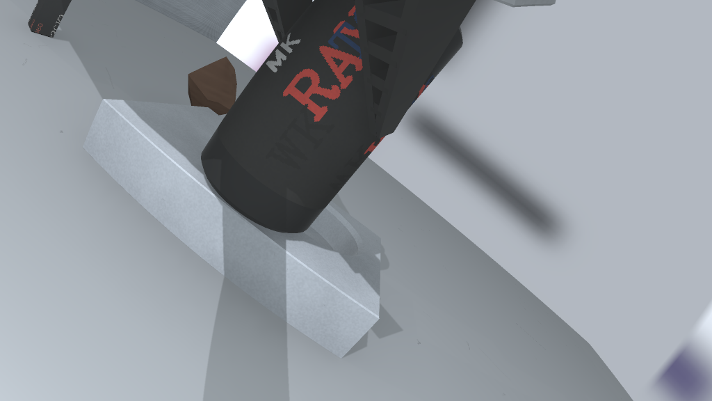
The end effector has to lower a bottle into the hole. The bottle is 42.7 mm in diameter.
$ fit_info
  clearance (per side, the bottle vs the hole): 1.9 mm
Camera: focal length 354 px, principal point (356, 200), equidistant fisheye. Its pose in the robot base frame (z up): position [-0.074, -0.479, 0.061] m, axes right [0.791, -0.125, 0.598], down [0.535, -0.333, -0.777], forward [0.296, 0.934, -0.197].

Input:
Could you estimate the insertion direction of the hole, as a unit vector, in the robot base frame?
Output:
[0.00, 0.00, -1.00]

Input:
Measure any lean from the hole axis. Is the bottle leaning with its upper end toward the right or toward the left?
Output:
Its upper end is leaning toward the right.

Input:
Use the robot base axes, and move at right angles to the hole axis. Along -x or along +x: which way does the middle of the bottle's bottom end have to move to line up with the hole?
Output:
+x

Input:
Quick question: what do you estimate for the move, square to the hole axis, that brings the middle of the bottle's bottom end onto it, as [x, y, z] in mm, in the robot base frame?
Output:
[26.4, 23.0, 0.0]

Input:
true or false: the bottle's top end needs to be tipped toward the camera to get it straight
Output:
false

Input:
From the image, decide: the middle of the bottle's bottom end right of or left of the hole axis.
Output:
left

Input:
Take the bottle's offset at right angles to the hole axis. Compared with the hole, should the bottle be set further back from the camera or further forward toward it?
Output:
Further back

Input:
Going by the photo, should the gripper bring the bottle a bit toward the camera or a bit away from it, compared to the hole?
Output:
A bit away from the camera, 27 mm.
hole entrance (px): (314, 213)
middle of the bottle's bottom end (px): (254, 191)
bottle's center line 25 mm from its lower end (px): (299, 130)
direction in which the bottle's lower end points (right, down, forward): [-0.63, 0.74, 0.23]
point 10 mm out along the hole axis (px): (329, 193)
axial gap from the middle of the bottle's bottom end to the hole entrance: 2 mm
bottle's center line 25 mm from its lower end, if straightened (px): (297, 127)
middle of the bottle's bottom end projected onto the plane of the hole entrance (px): (250, 196)
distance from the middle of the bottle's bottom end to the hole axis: 35 mm
